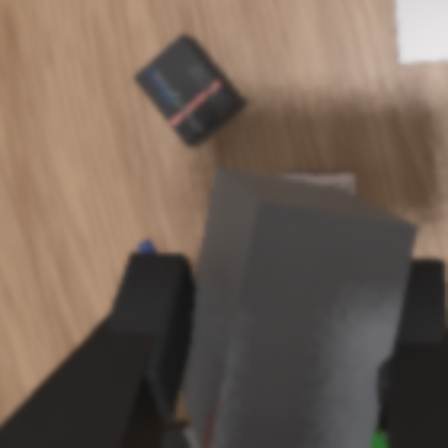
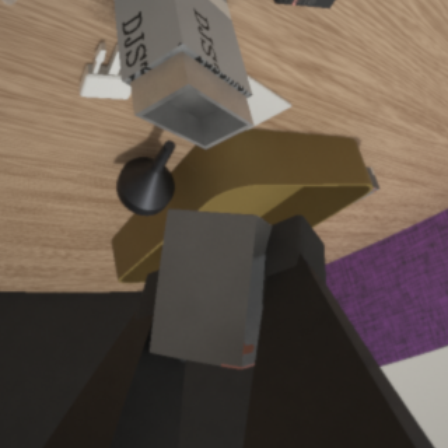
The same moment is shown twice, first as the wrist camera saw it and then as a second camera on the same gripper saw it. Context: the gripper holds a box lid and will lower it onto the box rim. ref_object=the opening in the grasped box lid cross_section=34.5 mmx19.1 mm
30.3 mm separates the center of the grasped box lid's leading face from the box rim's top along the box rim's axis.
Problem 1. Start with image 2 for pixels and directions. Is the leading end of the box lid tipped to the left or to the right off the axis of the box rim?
right
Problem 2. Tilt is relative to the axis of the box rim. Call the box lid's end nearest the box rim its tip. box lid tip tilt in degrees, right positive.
21
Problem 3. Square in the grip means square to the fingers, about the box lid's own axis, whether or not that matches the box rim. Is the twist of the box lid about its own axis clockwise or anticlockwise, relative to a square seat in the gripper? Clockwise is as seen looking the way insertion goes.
clockwise
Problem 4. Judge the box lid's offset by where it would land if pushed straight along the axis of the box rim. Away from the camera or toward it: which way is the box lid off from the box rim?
away
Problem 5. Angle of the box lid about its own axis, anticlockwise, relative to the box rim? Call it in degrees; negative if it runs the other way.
-12
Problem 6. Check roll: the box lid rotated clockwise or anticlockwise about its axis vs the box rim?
clockwise
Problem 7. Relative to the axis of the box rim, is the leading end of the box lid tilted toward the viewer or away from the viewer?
toward
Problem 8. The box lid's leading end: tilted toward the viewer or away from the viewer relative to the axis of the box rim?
toward
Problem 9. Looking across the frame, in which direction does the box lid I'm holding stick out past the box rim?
To the right.
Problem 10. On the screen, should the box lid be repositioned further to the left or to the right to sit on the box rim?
It should be repositioned further to the left.
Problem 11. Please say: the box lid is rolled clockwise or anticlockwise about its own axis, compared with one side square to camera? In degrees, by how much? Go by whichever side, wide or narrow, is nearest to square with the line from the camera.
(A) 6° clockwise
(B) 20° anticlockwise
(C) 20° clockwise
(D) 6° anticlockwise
B
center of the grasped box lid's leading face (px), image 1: [258, 284]
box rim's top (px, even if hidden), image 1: [289, 283]
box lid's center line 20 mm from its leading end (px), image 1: [287, 320]
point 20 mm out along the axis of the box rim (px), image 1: [274, 305]
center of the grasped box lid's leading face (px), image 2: [238, 226]
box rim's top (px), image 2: [198, 120]
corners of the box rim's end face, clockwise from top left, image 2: [134, 115], [188, 83], [254, 125], [206, 149]
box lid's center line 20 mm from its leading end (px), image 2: [229, 303]
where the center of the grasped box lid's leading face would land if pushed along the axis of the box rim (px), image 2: [213, 125]
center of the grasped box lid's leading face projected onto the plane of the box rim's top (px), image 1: [283, 254]
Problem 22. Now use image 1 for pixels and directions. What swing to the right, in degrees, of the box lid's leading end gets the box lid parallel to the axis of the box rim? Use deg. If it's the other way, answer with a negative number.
+22
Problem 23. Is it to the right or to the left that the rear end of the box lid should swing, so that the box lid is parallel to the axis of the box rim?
left
